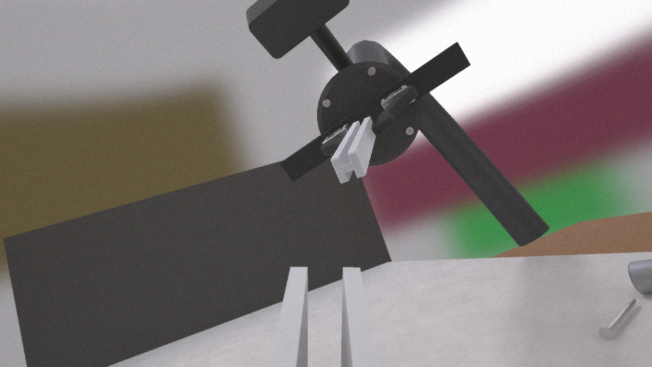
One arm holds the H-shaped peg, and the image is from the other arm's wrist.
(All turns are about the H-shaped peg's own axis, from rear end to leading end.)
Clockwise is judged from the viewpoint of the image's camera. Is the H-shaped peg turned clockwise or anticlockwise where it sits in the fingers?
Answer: Clockwise
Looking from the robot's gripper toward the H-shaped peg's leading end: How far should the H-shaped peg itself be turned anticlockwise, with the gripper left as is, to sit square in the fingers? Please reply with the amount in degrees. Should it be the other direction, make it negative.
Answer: -11.9
